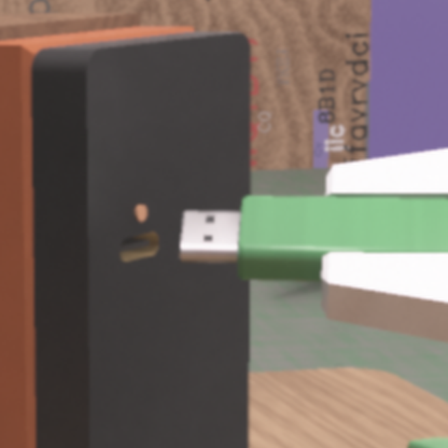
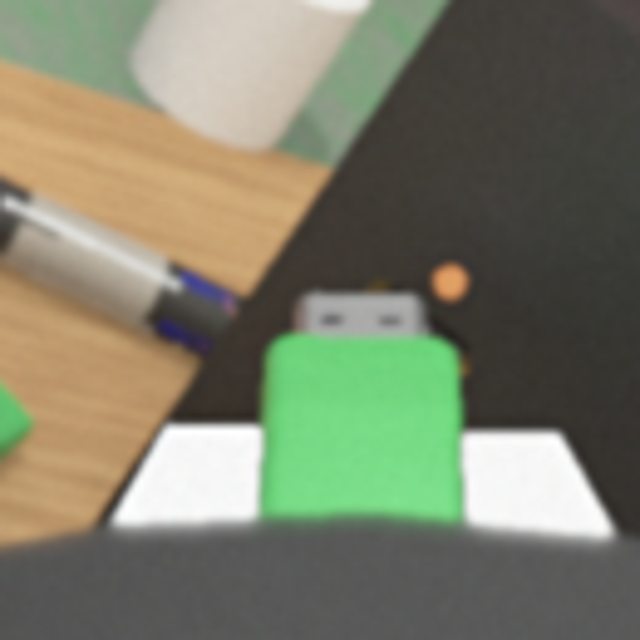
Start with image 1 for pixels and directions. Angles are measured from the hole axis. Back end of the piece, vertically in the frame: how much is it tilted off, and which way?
4°, up
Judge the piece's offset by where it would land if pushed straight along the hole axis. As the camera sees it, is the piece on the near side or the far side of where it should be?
the near side
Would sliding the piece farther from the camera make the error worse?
No
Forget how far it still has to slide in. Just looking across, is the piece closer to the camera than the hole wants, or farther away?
closer
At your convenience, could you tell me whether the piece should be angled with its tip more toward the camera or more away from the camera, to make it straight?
Away
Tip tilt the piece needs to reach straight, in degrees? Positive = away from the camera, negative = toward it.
+28°
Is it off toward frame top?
Yes
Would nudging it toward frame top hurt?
Yes
